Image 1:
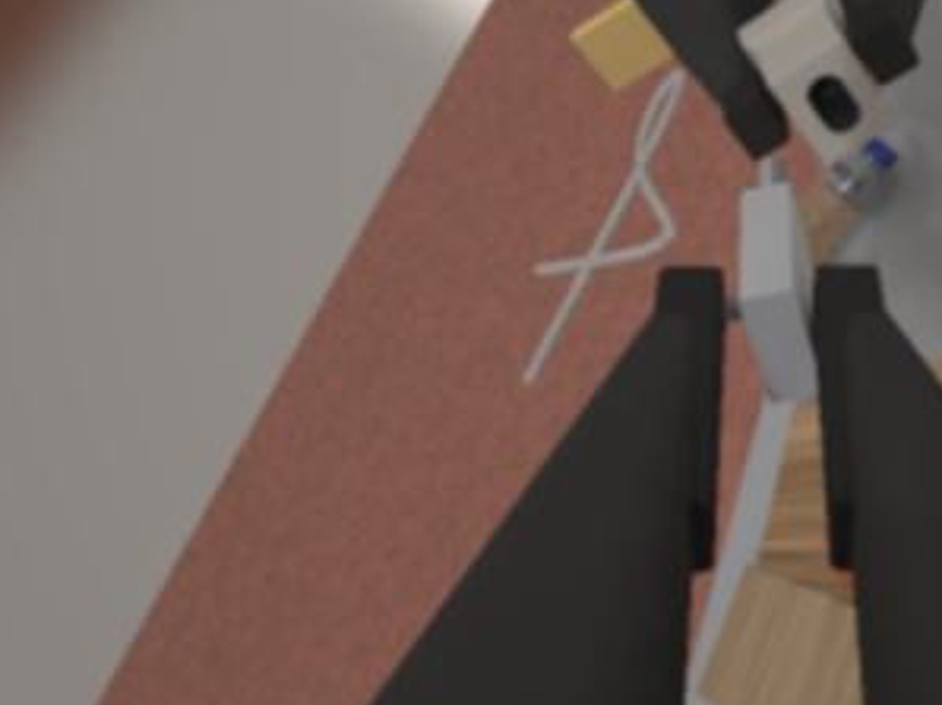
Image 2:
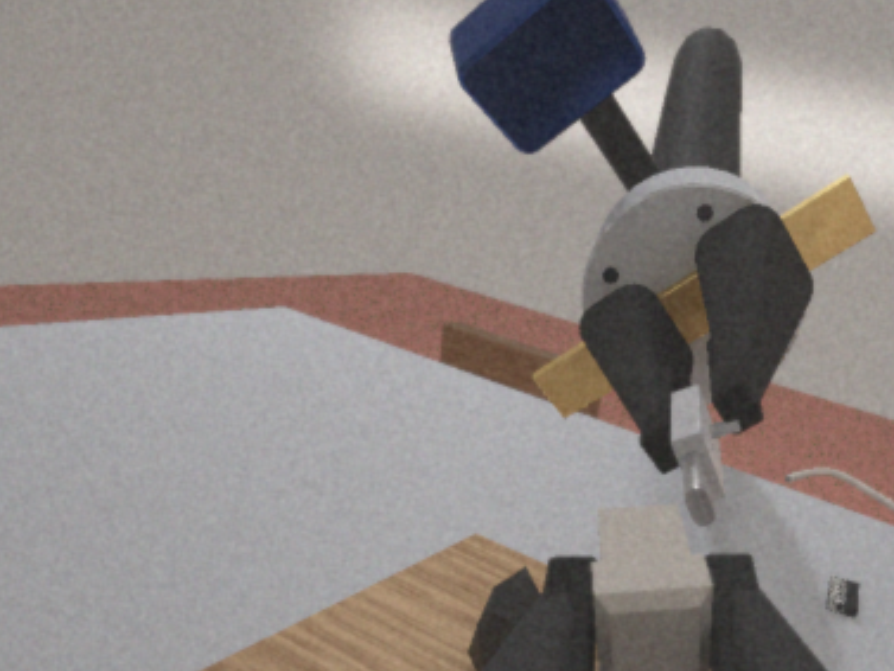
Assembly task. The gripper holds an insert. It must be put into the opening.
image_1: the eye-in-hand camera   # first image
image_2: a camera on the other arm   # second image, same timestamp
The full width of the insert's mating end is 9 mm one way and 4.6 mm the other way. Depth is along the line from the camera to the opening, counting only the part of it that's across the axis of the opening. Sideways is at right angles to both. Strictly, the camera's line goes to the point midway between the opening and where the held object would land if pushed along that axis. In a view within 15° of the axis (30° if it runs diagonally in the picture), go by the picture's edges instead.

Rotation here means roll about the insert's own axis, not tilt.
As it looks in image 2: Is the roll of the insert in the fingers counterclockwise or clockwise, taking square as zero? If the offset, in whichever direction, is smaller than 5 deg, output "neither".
Clockwise

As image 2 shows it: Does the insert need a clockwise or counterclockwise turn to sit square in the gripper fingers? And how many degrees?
13 deg counterclockwise

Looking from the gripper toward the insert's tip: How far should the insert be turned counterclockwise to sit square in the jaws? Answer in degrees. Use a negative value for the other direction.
-13

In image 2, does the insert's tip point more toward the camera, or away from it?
Toward

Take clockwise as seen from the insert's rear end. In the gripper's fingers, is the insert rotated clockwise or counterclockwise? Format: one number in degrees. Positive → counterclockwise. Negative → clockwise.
13
